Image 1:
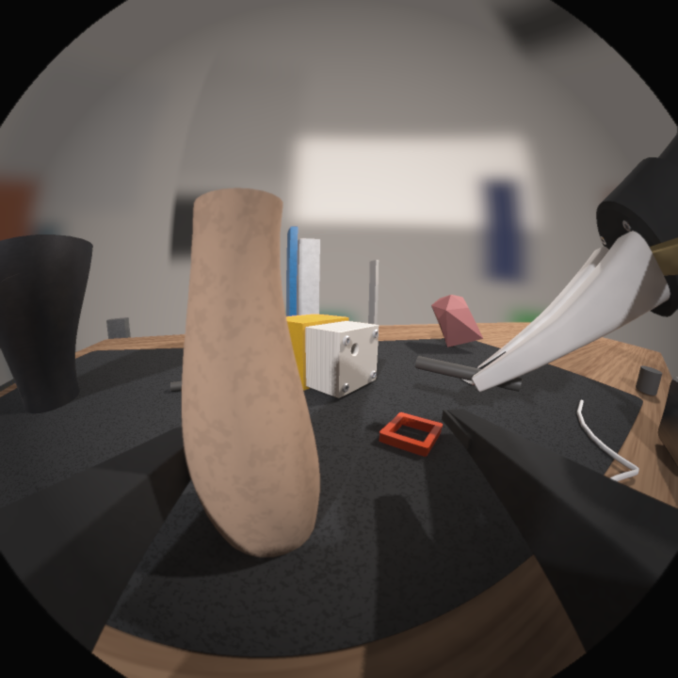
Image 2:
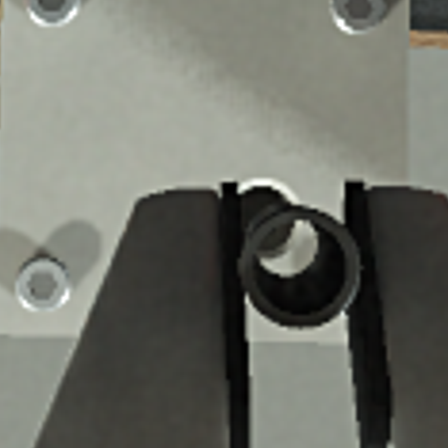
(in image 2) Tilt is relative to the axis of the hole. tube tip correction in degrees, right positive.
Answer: -2

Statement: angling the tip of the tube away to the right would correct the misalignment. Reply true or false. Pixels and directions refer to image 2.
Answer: false

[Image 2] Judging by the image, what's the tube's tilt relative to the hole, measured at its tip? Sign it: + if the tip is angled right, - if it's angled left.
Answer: 2°

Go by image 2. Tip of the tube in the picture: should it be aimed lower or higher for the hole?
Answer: higher

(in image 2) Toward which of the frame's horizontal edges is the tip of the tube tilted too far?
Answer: Toward the bottom edge

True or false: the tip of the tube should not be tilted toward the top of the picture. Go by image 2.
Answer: False
